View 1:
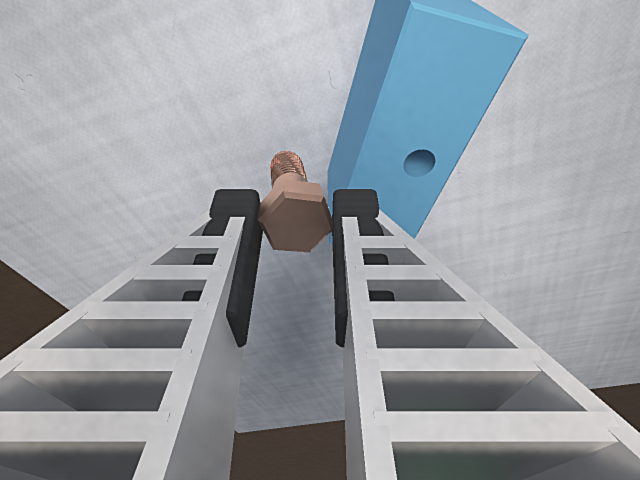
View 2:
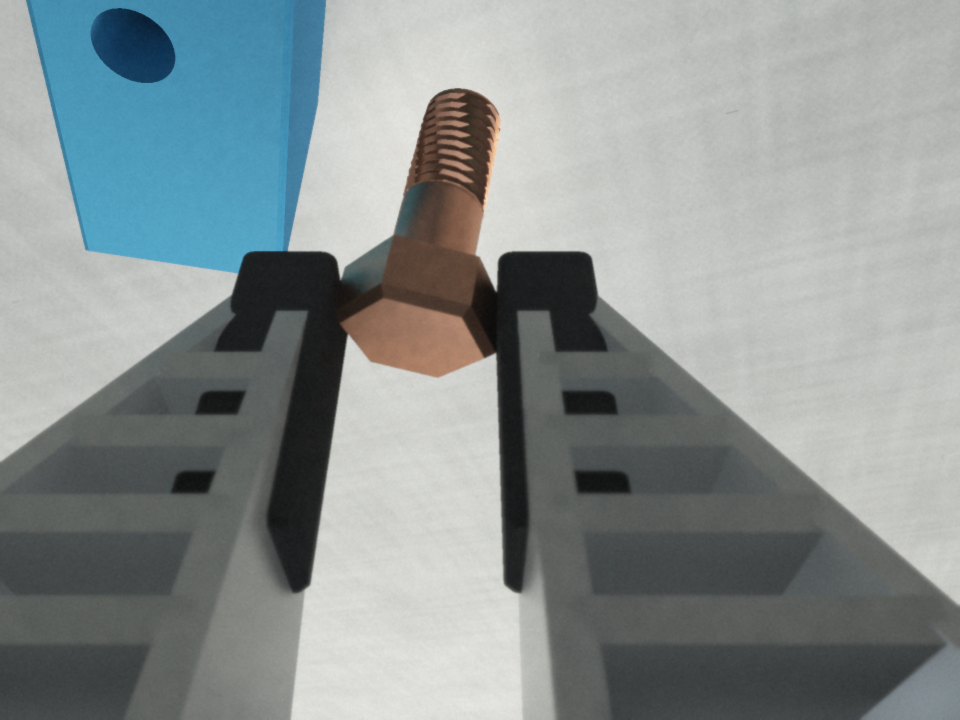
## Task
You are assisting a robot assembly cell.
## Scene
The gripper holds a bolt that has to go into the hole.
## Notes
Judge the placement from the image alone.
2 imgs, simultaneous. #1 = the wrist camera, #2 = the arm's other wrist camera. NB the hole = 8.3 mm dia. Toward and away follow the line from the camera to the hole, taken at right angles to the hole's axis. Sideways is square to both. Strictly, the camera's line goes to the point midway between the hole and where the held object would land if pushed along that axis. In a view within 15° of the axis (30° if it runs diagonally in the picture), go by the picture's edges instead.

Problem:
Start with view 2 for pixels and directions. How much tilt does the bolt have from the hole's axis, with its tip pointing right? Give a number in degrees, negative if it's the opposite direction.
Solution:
5
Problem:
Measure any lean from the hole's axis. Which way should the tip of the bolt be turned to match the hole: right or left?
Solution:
Left
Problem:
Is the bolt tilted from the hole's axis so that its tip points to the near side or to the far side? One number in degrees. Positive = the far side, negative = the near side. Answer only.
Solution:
-10
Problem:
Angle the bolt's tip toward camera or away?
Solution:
away
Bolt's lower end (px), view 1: [286, 165]
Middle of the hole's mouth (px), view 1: [419, 163]
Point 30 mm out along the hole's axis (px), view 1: [449, 241]
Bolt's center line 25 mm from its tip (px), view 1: [296, 220]
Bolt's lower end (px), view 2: [463, 117]
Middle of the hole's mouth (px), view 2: [133, 47]
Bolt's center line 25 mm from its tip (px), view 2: [417, 320]
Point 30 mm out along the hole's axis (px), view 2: [32, 250]
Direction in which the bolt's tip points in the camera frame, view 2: [0.15, -0.86, 0.49]
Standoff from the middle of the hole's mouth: 7.0 mm
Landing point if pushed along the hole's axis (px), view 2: [463, 78]
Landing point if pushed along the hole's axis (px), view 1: [288, 151]
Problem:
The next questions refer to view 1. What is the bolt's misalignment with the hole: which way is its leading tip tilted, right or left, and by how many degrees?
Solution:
Left, 10 degrees
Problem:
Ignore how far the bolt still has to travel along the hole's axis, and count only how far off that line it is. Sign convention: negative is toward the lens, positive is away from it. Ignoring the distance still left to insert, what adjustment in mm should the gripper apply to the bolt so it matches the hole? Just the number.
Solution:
10.0
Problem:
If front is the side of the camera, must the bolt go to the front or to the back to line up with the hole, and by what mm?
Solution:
To the back, 10.0 mm.
